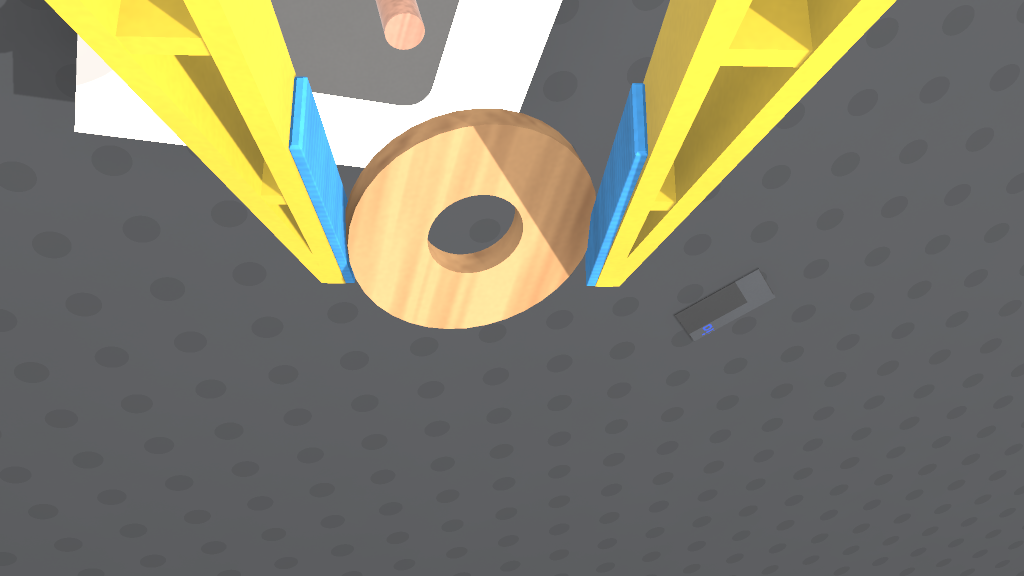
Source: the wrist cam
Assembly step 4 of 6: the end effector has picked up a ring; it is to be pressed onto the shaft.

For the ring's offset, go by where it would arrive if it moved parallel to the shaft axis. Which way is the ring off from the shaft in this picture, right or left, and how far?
Right, 1.2 mm

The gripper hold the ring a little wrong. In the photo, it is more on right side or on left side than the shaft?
Right side

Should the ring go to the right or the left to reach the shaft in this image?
The left

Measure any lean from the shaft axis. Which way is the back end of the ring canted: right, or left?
It's canted right.

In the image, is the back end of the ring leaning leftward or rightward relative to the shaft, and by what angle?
Rightward, 2°

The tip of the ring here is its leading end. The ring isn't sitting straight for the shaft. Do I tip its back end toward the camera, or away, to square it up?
Away

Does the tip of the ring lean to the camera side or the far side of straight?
It leans to the far side, by 3°.

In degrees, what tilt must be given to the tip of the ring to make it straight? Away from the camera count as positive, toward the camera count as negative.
-3°

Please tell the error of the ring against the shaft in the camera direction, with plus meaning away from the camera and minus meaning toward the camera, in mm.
+1.4 mm

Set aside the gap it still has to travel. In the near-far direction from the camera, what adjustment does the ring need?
Move it nearer the camera.

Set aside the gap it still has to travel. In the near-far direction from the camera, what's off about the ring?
It's too far from the camera.
